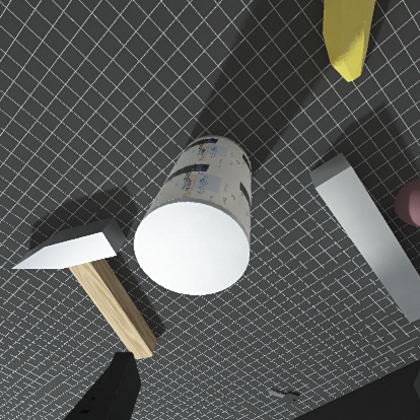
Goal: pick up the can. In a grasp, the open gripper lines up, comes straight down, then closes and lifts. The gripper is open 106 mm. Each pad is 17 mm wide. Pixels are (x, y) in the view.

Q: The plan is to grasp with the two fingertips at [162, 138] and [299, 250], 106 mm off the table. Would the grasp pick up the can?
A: No
